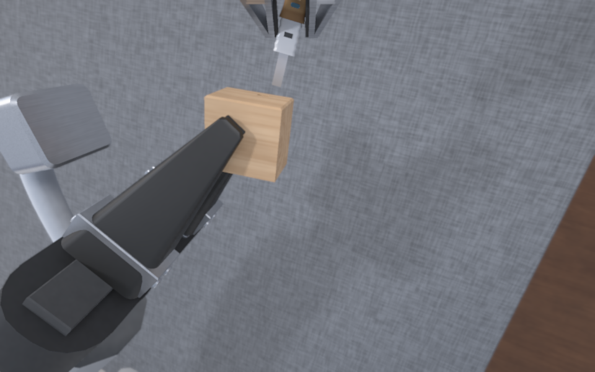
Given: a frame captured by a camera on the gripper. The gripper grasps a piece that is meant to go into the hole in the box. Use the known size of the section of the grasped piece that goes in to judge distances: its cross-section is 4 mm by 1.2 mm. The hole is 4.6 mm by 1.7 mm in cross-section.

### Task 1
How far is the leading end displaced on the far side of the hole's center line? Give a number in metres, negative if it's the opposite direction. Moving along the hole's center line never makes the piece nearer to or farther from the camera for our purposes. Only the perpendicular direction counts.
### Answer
0.0192

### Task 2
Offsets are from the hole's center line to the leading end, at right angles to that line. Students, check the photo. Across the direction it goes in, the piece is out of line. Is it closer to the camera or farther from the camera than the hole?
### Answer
Farther

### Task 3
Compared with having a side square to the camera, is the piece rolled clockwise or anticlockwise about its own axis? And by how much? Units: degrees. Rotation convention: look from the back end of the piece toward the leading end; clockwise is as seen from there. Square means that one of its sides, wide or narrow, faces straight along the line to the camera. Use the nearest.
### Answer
Hard to tell from this view: probably between 25° clockwise and 26° anticlockwise. I'd look again from closer, or from another side.

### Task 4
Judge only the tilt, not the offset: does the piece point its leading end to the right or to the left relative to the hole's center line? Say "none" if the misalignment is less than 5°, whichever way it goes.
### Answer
Left

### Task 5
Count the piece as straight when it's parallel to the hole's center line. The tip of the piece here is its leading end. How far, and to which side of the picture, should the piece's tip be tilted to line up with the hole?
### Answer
8° to the right

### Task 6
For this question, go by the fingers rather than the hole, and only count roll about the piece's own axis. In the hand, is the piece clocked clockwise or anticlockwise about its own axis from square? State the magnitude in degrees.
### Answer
Can't tell exactly from this view: probably between 14° clockwise and 37° anticlockwise. A closer look or another angle would help.

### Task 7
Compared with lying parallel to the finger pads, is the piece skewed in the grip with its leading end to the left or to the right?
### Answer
Left

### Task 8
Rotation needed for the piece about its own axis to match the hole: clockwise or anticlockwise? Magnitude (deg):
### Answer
Can't tell exactly from this view: somewhere between 39° clockwise and 12° anticlockwise. A closer look or another angle would help.

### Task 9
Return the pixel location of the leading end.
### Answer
(276, 85)

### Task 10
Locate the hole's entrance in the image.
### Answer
(262, 95)

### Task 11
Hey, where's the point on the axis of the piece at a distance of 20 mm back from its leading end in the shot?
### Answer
(287, 37)

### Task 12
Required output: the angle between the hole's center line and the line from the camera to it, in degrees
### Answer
78

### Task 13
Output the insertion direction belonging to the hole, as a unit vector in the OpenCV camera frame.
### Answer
[-0.12, 0.88, 0.46]

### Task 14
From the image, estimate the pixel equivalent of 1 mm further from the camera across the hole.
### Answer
0.6

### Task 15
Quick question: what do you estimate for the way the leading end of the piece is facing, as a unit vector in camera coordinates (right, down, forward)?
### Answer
[-0.26, 0.85, 0.46]

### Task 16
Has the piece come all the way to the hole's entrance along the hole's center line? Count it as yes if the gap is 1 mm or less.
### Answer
Yes

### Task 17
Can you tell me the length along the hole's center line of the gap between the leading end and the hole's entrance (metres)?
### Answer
0.0007

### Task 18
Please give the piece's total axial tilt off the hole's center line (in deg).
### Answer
9

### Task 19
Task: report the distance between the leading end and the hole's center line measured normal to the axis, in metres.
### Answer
0.0198
